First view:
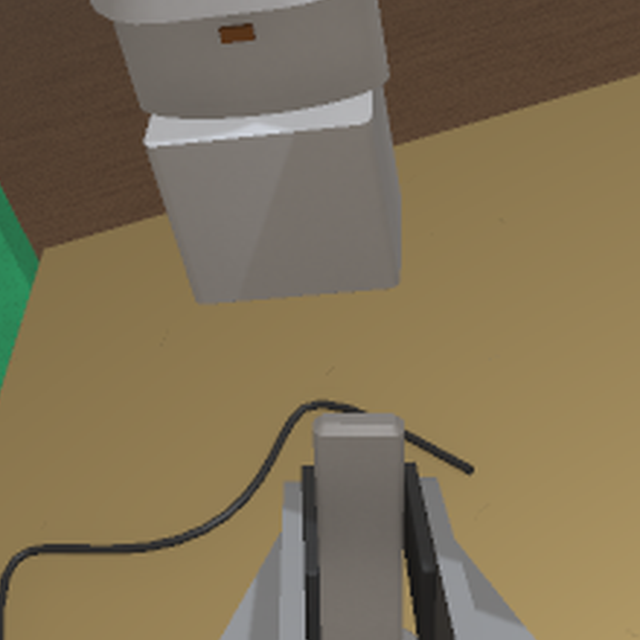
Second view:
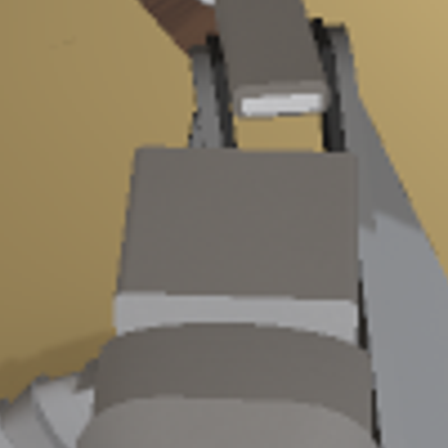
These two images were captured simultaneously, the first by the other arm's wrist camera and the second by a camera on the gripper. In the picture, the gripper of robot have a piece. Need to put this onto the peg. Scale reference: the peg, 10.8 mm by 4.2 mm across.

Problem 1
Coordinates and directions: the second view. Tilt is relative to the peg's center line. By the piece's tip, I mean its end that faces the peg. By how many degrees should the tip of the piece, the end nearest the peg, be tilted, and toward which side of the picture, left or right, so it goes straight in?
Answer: 10° to the left
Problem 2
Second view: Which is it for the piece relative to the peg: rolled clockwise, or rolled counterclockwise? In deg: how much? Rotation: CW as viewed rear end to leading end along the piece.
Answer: Clockwise, 2 degrees
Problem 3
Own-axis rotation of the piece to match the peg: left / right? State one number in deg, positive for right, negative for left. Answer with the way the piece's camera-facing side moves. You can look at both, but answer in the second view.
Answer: -2
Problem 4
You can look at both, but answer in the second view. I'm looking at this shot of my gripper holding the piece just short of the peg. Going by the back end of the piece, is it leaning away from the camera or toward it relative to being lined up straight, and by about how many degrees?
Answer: Away from the camera, 10°
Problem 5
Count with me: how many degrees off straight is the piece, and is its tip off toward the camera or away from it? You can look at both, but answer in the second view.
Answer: 10 degrees, toward the camera.
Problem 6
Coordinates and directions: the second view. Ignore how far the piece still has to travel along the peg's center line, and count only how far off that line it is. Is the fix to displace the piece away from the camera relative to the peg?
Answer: Yes
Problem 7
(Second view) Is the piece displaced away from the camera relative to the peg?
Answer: No
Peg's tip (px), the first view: [358, 418]
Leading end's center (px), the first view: [301, 250]
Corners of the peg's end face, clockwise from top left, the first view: [322, 413], [395, 413], [395, 424], [321, 423]
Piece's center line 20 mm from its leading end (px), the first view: [265, 99]
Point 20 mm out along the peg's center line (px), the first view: [356, 272]
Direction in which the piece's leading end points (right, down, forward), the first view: [0.17, 0.75, 0.64]
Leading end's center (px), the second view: [245, 206]
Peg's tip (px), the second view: [281, 104]
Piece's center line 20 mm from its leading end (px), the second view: [236, 348]
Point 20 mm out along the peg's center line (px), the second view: [302, 191]
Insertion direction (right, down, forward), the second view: [-0.06, -0.52, 0.85]
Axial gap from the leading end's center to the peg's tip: 22.6 mm
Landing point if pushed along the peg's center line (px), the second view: [227, 105]
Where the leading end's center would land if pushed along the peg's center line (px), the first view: [307, 416]
